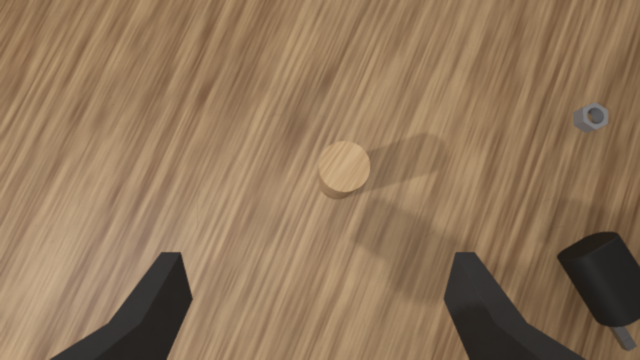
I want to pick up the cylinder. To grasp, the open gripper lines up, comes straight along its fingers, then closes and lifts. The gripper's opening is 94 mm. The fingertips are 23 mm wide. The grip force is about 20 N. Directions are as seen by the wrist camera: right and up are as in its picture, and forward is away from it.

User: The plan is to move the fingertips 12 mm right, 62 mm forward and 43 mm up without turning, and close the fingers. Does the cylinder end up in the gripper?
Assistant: Yes.

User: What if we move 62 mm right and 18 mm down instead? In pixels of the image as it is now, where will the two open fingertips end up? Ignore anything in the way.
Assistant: (360, 325) and (621, 325)

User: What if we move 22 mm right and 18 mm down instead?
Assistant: (249, 325) and (511, 325)

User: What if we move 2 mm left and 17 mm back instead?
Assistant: (157, 293) and (465, 293)

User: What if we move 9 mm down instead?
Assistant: (187, 303) and (448, 303)

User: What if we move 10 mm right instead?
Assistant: (213, 276) and (475, 276)

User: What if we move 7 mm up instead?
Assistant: (187, 257) and (448, 257)
